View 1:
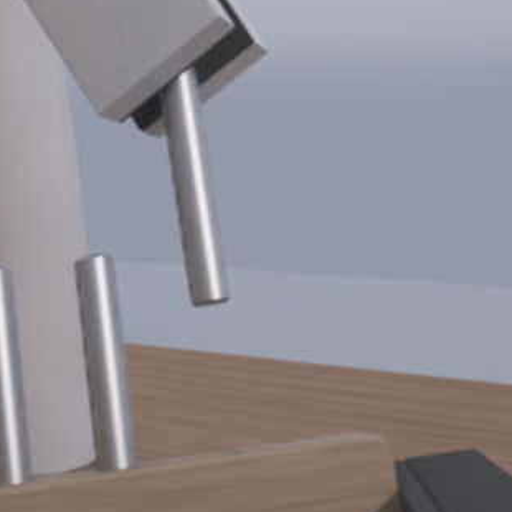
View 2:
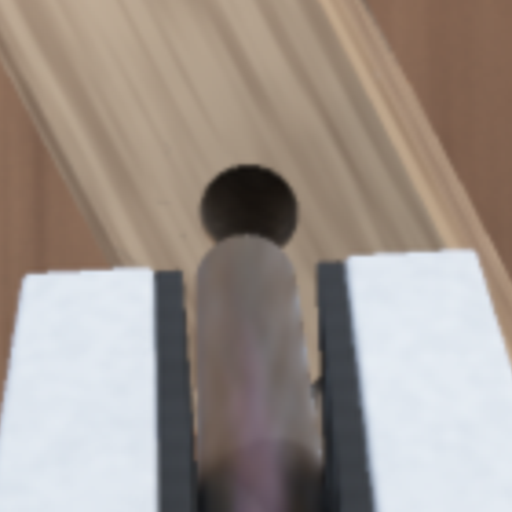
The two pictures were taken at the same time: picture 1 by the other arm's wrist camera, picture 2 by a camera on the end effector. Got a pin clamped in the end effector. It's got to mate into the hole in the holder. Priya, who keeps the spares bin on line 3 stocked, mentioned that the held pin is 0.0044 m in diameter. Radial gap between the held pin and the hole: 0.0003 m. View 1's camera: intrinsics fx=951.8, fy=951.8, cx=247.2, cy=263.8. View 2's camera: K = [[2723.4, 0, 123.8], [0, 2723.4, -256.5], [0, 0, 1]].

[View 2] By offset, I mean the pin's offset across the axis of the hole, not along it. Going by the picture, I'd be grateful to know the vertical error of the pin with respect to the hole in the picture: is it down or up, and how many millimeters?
Up, 1.2 mm
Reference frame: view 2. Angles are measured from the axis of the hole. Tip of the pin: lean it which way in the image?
Right
